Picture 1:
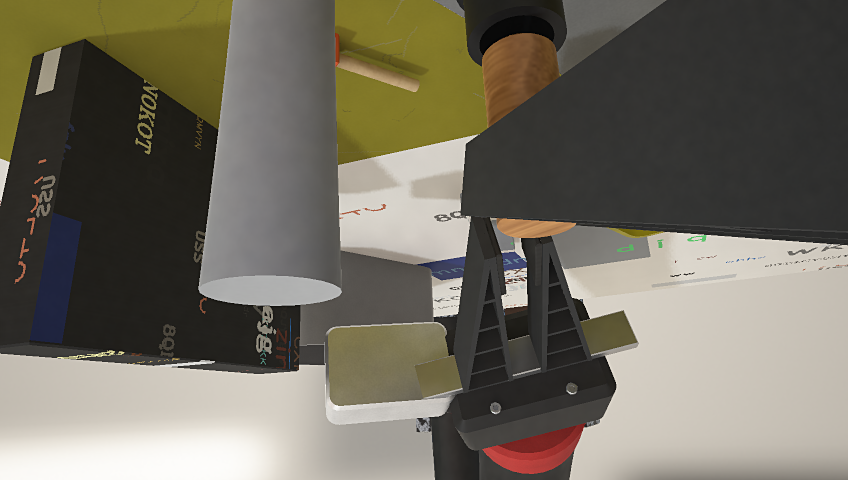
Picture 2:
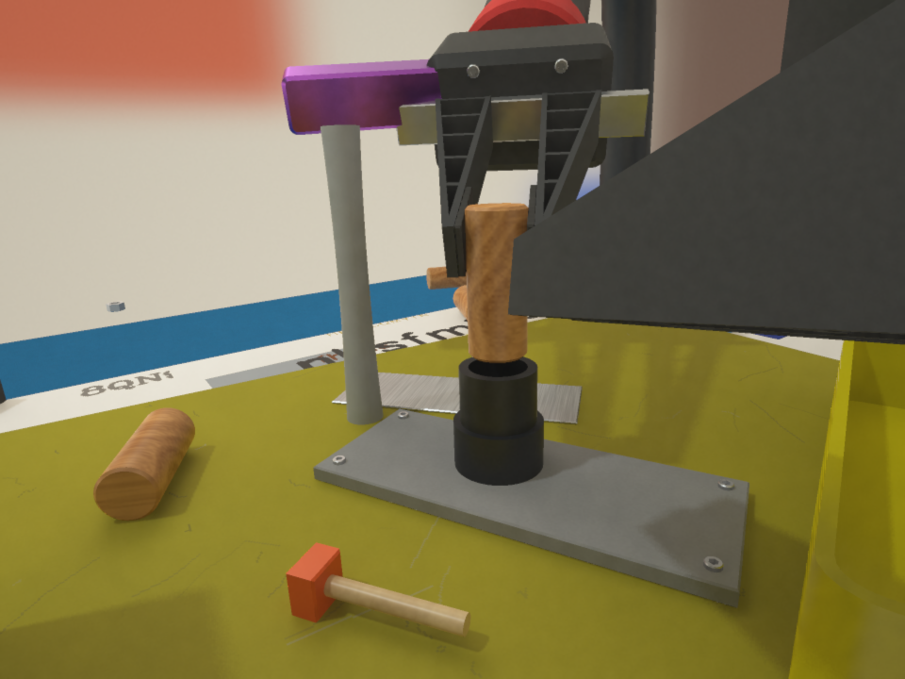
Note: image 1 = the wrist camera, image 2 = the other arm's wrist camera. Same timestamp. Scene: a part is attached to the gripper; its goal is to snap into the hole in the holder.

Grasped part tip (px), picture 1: [518, 55]
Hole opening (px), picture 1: [516, 41]
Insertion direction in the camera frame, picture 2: [0.03, 0.95, 0.30]
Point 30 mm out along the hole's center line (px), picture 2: [496, 259]
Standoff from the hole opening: 4 mm
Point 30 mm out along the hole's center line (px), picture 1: [530, 162]
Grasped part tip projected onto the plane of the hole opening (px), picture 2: [497, 366]
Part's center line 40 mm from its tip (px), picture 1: [538, 224]
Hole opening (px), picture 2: [497, 366]
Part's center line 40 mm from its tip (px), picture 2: [496, 206]
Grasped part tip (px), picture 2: [497, 353]
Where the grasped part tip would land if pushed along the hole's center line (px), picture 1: [516, 41]
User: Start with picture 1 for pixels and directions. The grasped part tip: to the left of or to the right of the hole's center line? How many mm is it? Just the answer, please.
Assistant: 0 mm
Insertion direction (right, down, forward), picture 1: [-0.04, -0.95, 0.31]
